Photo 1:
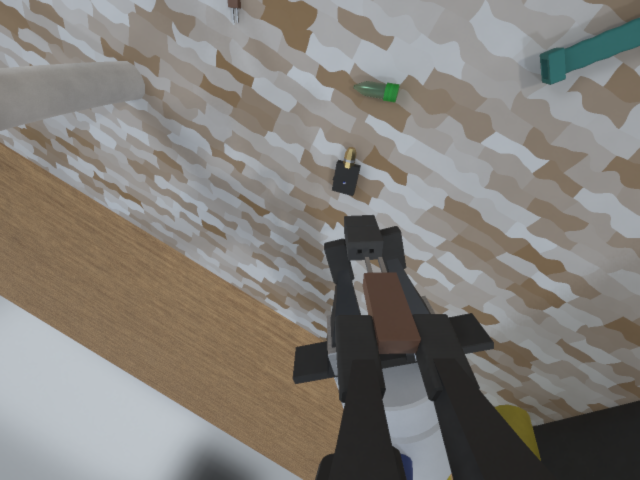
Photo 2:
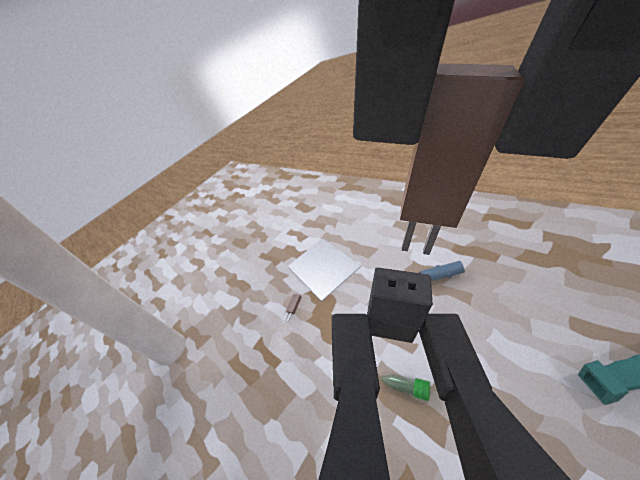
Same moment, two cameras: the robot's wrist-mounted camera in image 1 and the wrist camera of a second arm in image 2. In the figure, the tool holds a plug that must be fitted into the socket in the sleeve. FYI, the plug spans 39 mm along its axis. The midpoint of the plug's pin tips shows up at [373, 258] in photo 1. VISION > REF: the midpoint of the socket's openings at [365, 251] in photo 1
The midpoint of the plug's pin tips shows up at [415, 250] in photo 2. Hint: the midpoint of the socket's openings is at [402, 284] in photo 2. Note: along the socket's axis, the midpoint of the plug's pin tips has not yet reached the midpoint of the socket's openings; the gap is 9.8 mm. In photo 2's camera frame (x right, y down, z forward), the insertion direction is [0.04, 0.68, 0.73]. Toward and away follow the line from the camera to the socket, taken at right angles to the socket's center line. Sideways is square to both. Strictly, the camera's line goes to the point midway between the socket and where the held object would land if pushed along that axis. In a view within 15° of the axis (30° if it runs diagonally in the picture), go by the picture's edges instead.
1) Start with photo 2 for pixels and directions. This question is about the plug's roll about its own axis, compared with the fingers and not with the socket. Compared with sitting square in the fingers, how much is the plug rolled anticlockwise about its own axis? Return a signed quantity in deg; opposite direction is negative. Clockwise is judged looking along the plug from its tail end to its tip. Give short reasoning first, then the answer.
Across its tip, its midline runs from [401, 248] to [429, 252]
Square in the fingers, that would run from [401, 248] to [429, 252]
So it's rolled about 0°
Answer: 0
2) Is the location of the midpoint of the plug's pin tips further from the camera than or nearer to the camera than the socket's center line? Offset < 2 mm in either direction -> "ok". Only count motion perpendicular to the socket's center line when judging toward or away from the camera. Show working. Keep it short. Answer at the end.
Photo 2: tip at [415, 250], socket at [402, 284]
Photo 1: tip at [373, 258], socket at [365, 251]
Let g be the gap along the axis, d the offset away from photo 2's camera, and s the offset to the right in photo 2
s ≈ 0.4 mm
In photo 2 it looks 8.9 mm out along the axis: 0.59 g + 0.81 d = 8.9
In photo 1 it looks 3.3 mm out along the axis: 0.61 g - 0.7 d + 0.37 s = 3.3
Solving: g = 9.7 mm, d = 3.9 mm
Answer: Further
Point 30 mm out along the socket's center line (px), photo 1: [379, 304]
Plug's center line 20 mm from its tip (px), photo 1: [383, 296]
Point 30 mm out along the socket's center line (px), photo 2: [432, 191]
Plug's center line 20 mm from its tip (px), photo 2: [438, 181]
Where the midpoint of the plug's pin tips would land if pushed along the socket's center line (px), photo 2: [407, 274]
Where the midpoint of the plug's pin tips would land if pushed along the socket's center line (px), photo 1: [369, 244]
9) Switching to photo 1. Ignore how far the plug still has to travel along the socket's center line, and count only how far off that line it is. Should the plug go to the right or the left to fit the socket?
It should go to the left.
